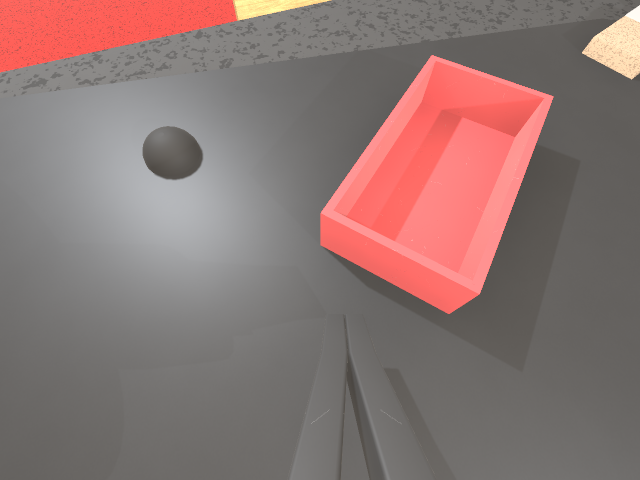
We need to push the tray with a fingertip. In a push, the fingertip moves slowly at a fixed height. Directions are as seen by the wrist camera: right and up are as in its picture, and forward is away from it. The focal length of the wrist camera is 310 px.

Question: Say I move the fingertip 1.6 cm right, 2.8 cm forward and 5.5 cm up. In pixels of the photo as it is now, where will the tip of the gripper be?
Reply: (371, 202)

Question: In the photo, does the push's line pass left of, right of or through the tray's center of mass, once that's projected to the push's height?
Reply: Left of it

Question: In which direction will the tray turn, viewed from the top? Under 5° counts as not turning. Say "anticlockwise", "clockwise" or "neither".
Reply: clockwise
